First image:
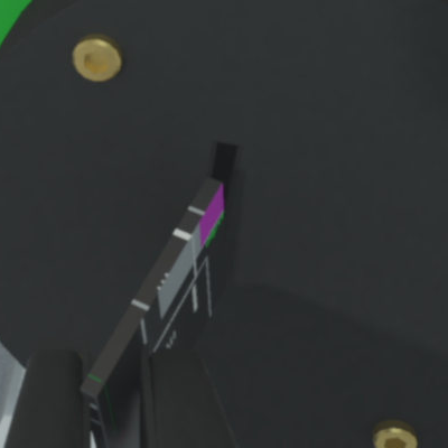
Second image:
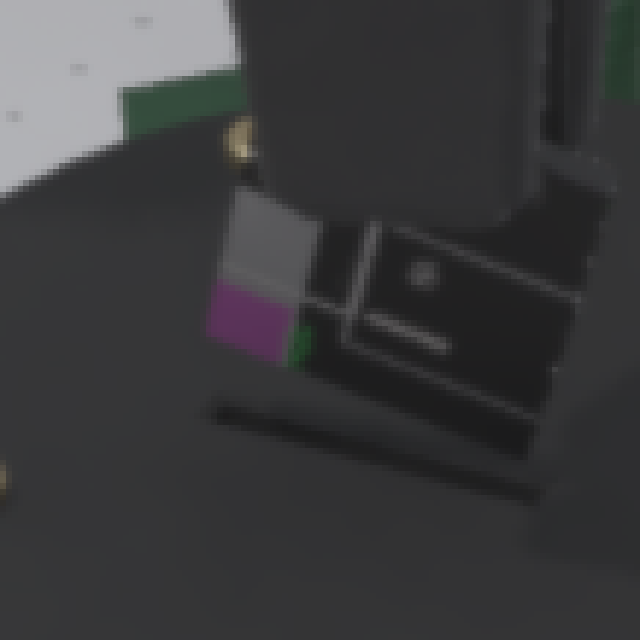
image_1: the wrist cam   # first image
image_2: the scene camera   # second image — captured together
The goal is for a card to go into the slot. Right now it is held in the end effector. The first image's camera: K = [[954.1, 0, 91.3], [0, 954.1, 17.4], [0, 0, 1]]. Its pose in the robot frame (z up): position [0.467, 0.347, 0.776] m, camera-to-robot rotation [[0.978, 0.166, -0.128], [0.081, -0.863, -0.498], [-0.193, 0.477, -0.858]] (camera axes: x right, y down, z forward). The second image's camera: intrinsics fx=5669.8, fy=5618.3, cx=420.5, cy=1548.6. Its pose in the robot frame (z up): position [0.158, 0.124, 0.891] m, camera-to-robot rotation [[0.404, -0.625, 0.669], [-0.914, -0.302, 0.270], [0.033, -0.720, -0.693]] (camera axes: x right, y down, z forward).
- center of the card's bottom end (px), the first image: (218, 233)
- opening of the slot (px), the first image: (214, 217)
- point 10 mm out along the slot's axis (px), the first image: (208, 267)
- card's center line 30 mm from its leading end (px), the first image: (108, 427)
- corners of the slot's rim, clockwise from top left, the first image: (217, 145), (237, 148), (212, 283), (193, 279)
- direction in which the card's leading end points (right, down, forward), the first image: [0.51, -0.62, 0.60]
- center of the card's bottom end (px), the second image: (369, 388)
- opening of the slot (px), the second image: (376, 447)
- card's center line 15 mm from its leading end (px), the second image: (403, 264)
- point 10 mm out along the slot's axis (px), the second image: (380, 324)
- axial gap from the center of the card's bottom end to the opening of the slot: 4.2 mm
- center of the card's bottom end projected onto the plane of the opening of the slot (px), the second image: (368, 439)
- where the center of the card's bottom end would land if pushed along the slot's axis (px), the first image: (220, 213)
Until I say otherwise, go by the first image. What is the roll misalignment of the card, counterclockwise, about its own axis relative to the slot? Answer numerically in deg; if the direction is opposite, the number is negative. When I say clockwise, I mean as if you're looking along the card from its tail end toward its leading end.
6
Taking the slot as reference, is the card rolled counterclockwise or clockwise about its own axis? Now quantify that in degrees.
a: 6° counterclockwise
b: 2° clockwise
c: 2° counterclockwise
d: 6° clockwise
a
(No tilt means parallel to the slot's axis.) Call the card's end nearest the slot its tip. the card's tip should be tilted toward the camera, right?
no
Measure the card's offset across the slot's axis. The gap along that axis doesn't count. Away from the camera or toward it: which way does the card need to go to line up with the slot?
away
